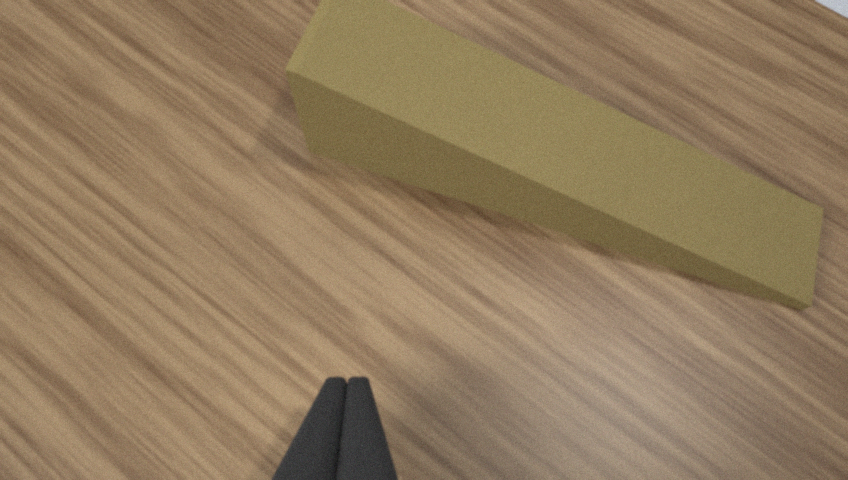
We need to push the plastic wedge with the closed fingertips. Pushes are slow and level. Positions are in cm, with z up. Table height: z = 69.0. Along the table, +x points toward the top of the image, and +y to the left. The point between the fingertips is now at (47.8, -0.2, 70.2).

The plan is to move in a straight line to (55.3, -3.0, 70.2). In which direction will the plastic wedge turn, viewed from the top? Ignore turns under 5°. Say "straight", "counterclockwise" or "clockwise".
clockwise
